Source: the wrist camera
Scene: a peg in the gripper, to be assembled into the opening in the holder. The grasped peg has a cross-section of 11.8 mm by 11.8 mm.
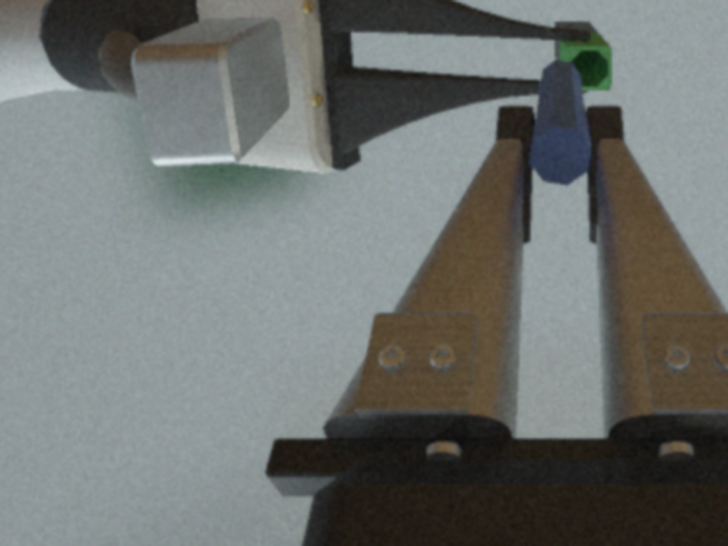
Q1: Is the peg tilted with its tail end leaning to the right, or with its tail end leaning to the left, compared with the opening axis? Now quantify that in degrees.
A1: Left, 4°

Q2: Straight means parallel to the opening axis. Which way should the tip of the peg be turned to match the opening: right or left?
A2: Left

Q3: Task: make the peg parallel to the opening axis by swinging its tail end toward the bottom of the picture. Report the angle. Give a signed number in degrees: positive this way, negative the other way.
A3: 1

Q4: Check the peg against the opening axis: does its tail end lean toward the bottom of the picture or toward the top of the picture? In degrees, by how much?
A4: Up, 1°
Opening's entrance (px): (589, 68)
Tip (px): (560, 79)
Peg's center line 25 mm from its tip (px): (560, 96)
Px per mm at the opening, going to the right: 3.1
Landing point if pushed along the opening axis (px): (557, 73)
